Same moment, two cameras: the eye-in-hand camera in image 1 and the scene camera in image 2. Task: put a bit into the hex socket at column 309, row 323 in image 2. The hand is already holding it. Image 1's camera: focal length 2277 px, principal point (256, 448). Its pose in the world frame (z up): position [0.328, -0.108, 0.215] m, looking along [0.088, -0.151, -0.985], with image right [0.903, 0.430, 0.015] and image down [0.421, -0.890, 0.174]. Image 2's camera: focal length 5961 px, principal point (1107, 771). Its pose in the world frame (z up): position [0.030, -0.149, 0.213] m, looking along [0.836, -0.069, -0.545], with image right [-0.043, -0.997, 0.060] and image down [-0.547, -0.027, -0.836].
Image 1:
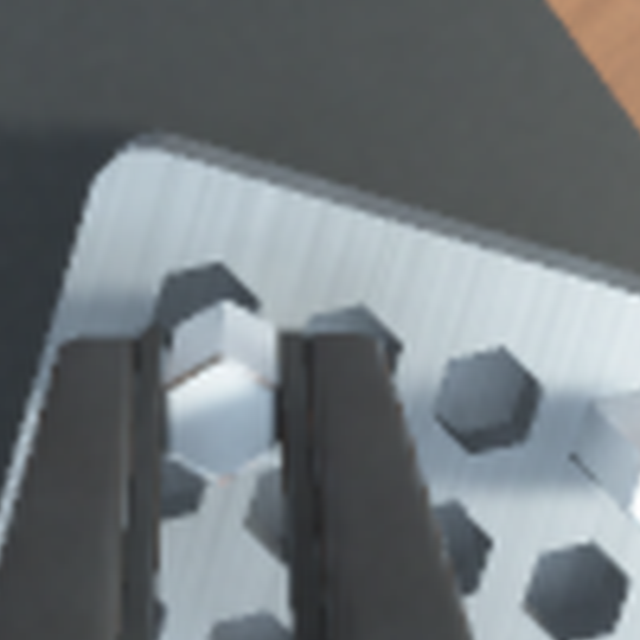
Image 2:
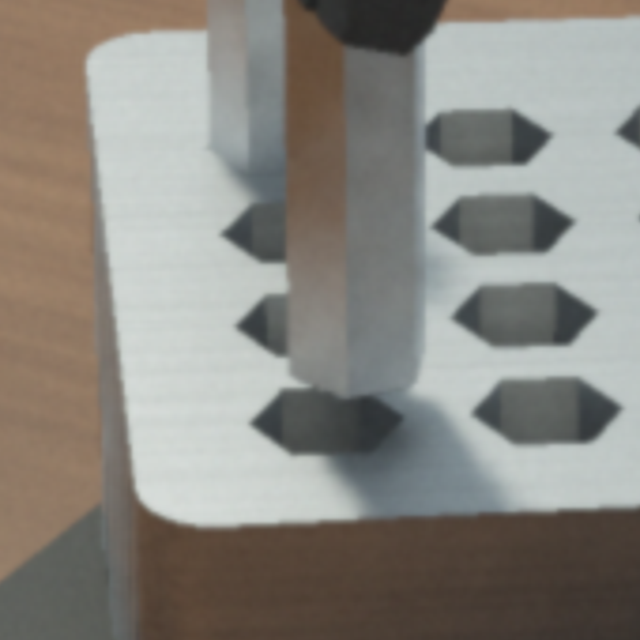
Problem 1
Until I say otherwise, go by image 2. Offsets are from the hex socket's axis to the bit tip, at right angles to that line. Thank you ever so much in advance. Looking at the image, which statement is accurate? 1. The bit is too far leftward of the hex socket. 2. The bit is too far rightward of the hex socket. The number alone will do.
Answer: 2

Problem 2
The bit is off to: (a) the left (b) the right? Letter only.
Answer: b

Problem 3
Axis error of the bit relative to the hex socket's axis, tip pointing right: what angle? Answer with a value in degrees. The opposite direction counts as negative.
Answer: 0

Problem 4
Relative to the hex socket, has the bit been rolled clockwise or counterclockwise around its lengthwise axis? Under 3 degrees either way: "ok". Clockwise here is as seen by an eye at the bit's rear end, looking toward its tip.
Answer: Counterclockwise

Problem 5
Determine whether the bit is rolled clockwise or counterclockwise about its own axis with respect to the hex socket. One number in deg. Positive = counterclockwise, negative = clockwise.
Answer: 17

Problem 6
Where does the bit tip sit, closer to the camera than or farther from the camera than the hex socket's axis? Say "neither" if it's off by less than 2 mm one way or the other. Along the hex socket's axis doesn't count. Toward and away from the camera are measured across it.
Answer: Closer

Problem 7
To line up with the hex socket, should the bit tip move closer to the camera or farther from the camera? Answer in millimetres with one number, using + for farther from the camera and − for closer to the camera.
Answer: 9.3

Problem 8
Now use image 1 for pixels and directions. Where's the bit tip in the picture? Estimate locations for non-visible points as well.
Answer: (225, 353)

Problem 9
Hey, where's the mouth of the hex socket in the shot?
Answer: (346, 359)

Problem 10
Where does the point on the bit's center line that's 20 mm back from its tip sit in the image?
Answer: (222, 390)

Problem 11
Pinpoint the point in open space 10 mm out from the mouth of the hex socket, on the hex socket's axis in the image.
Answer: (354, 377)

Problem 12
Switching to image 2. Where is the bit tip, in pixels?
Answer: (357, 369)

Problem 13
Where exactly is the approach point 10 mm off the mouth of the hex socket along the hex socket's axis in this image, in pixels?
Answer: (307, 176)

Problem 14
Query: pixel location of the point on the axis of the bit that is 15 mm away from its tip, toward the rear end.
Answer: (356, 143)

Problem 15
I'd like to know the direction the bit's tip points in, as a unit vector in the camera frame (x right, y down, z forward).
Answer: [-0.06, 0.83, 0.55]

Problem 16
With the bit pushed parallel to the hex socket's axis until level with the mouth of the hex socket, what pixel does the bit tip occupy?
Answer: (358, 399)

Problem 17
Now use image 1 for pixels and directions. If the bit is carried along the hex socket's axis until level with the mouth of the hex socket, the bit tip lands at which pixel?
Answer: (225, 349)

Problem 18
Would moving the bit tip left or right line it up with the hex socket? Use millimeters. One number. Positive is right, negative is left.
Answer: 9.7

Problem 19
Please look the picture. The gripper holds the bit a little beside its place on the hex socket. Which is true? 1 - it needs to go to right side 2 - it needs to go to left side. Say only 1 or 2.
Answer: 1

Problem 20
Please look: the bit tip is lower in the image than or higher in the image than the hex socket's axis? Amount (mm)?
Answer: 0.8 mm higher

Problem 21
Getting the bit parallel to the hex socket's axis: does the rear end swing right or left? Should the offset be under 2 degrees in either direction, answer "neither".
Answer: neither
